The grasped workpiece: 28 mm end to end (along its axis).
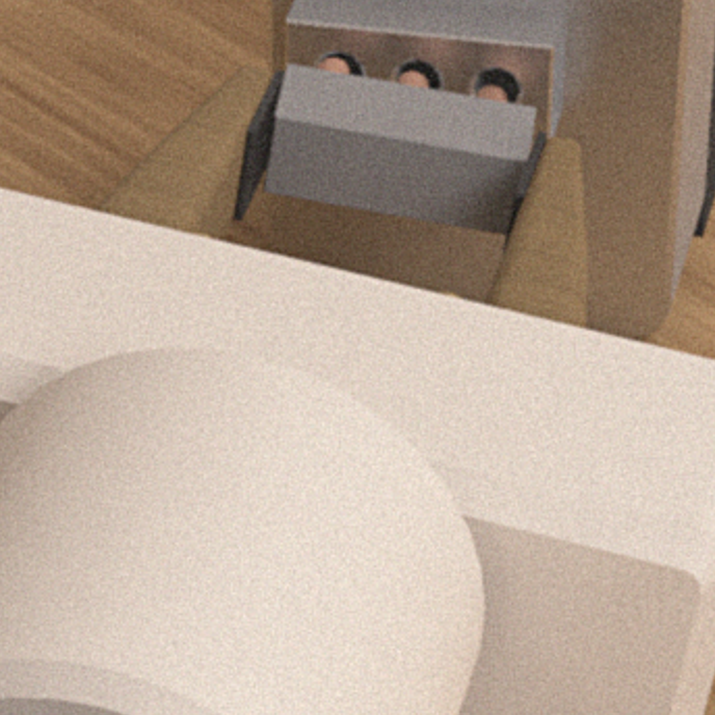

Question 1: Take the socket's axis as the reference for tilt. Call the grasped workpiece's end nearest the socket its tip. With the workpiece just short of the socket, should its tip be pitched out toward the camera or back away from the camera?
Out toward the camera
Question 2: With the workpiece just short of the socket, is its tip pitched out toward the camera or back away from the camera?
Back away from the camera
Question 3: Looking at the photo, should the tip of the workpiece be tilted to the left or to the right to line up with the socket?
To the right.
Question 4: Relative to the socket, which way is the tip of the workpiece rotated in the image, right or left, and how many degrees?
Left, 5.9 degrees
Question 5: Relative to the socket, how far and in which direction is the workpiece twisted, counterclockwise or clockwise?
It's twisted 8.3° clockwise.
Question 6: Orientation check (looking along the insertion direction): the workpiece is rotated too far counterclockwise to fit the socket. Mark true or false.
False
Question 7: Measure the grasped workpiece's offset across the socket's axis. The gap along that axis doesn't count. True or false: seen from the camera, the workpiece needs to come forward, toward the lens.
False
